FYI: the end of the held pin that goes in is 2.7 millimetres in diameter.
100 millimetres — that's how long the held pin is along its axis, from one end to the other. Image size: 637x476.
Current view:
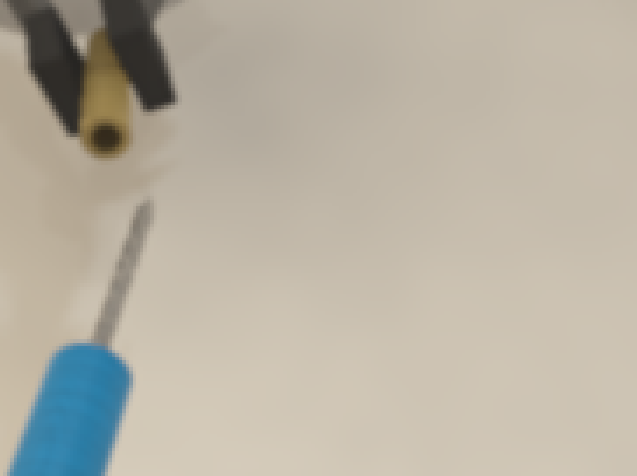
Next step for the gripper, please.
Swing the held pin's tail end 11.3 degrees right and 6.2 degrees to the near side, pivoting on its tip. Shift the held pin 6 mm left and 1 mm to the far side. Then push it straight in.
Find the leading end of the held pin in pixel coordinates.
(150, 199)
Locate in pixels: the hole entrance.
(106, 138)
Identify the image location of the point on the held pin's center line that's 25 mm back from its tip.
(115, 300)
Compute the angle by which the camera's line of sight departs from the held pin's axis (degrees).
33.7
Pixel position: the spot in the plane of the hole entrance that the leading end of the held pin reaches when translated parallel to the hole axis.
(145, 130)
